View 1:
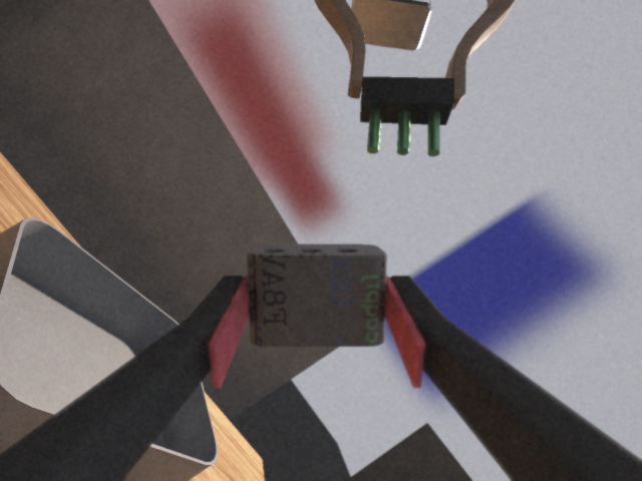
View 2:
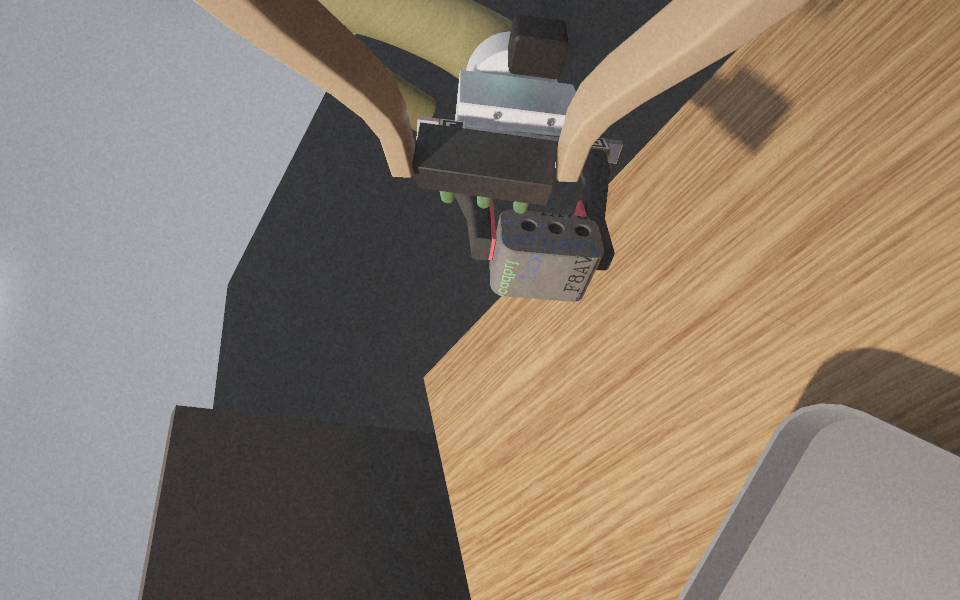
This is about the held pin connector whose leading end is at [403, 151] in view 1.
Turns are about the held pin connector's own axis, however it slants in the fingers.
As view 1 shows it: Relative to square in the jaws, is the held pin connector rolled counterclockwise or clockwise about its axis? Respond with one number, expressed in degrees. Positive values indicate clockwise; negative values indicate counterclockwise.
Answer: -7
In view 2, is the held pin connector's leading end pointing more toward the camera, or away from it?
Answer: away
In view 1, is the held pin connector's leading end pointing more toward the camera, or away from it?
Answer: toward
